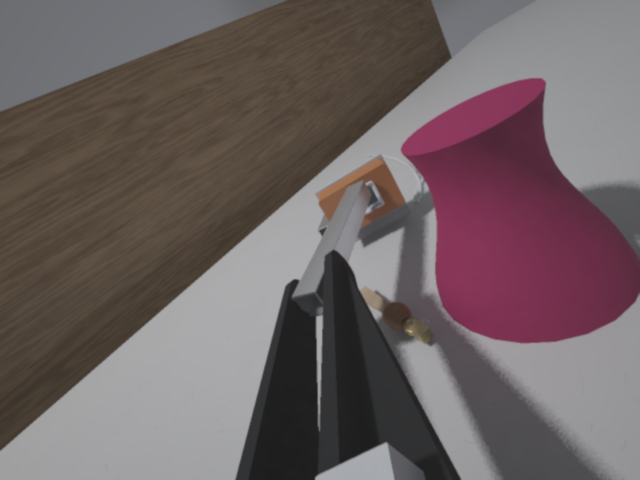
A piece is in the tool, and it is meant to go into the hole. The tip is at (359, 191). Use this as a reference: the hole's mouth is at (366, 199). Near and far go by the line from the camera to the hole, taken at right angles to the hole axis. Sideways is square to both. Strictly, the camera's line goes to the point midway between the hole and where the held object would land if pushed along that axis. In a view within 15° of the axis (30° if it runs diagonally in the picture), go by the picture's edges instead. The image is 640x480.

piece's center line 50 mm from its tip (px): (345, 224)
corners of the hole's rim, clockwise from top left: (353, 196), (371, 186), (380, 202), (362, 212)
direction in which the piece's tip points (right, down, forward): [0.29, -0.57, 0.77]
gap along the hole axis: 5 mm
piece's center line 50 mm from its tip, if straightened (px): (368, 213)
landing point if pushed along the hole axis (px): (358, 189)
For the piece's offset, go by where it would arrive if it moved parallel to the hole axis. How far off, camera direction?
11 mm too close to the camera.
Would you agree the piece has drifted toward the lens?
Yes
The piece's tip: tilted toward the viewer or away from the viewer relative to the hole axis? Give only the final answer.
toward
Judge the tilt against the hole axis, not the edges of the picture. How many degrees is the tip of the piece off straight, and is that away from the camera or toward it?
2.0°, toward the camera
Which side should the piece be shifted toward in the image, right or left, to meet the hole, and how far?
Right, 3 mm
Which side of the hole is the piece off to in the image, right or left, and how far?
Left, 3 mm
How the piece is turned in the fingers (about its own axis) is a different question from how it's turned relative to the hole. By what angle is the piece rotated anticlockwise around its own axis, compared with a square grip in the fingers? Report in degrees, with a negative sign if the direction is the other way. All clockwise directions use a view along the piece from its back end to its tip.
-10.7
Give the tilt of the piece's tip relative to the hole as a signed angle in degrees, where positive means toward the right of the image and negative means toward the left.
+20.1°
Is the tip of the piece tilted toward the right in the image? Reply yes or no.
yes
